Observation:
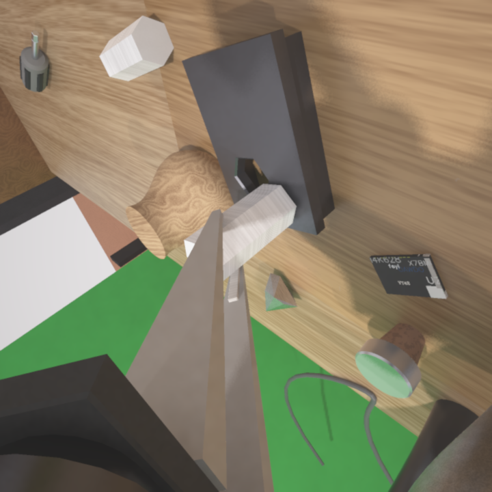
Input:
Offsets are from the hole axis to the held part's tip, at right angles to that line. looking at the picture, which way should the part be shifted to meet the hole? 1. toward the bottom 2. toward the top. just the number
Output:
2
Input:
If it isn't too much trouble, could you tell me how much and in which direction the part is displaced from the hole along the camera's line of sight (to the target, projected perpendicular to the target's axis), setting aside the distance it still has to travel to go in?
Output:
9.8 mm toward the camera
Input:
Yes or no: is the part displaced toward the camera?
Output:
Yes
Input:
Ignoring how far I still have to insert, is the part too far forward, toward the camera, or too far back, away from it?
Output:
It's too far forward.
